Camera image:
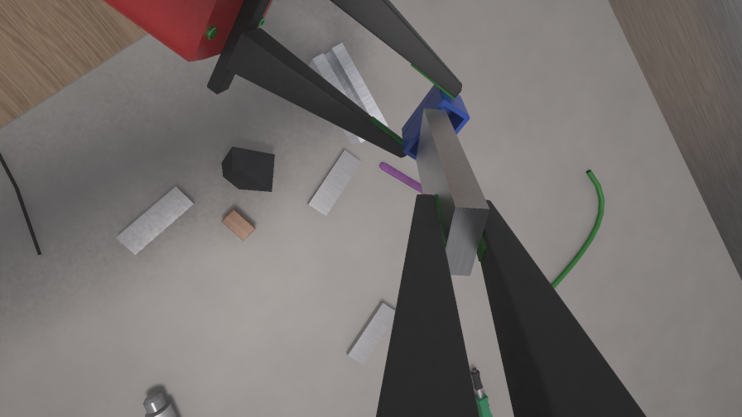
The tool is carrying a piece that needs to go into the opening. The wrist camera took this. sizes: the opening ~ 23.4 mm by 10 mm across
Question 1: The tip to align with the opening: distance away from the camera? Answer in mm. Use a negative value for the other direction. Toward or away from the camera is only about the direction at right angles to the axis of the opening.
+2

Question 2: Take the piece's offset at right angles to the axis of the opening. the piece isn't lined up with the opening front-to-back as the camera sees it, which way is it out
forward, toward the camera

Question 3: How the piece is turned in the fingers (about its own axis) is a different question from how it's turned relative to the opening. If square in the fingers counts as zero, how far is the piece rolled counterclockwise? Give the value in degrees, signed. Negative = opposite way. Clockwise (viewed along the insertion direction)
0

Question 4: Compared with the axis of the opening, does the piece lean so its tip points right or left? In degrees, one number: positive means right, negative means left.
-2

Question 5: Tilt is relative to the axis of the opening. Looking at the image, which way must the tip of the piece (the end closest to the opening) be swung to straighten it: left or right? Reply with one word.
right

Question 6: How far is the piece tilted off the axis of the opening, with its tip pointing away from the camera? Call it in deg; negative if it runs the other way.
+1

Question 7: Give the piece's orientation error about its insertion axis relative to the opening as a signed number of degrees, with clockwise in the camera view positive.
-28°
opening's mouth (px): (435, 135)
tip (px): (430, 135)
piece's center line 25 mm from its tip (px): (439, 165)
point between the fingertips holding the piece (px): (451, 201)
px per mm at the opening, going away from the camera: 2.3
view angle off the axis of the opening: 26 deg
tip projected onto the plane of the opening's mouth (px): (429, 131)
